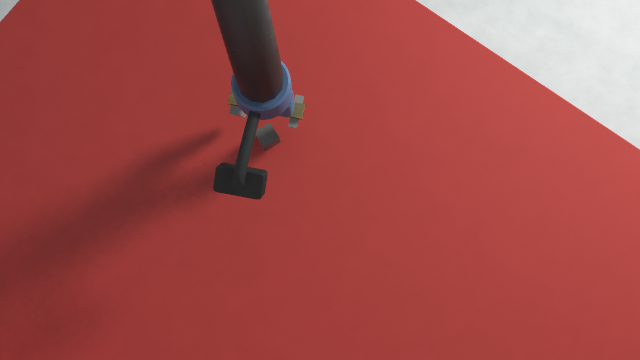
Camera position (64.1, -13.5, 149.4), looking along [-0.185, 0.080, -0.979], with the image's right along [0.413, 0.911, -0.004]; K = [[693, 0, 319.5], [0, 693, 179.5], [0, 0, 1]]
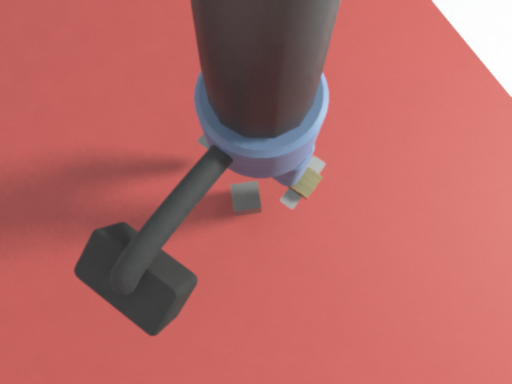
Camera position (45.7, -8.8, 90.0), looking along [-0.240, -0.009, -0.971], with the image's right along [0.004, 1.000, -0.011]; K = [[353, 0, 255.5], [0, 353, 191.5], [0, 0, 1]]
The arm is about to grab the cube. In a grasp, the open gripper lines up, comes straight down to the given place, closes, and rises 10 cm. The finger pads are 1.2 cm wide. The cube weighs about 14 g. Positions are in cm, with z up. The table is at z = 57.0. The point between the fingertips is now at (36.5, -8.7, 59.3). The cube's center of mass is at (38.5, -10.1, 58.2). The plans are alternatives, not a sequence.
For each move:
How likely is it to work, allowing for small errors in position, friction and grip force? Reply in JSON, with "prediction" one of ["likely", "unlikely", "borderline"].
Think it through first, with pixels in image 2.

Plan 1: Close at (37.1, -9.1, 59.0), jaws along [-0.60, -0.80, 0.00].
Open fingertips: (228, 162) and (285, 203)
Their height above the table: 2.0 cm
Way in: clear.
The fingers overlap it by 0.5 cm from their tips.
They meet a corner or a slope.
That's too steep for friction to hold.
Answer: {"prediction": "unlikely"}

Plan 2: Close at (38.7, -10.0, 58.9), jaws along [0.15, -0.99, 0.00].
Open fingertips: (210, 204) and (281, 193)
Their height above the table: 1.9 cm
Way in: clear.
The fingers overlap it by 0.6 cm from their tips.
Width at the pads: 2.4 cm
Once gripped, the pads press on it head-on.
Weight: about 14 g
Center of mass: (246, 198), 0.2 cm horizontally from the middle of where it's gripped
The pads can hold that.
Answer: {"prediction": "likely"}

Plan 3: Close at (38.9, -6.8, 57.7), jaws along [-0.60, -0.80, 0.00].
Open fingertips: (253, 183) and (310, 224)
Their height above the table: 0.7 cm
Way in: a finger hits the cube at (249, 182).
Answer: {"prediction": "unlikely"}

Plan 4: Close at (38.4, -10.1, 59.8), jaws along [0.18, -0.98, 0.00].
Open fingertips: (208, 200) and (281, 187)
Their height above the table: 2.8 cm
Way in: clear.
Between the pads: nothing. They close 0.3 cm short of it.
Answer: {"prediction": "unlikely"}

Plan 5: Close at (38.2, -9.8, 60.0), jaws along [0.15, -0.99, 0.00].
Open fingertips: (211, 197) and (284, 186)
Their height above the table: 3.0 cm
Way in: clear.
Between the pads: nothing. They close 0.5 cm short of it.
Answer: {"prediction": "unlikely"}
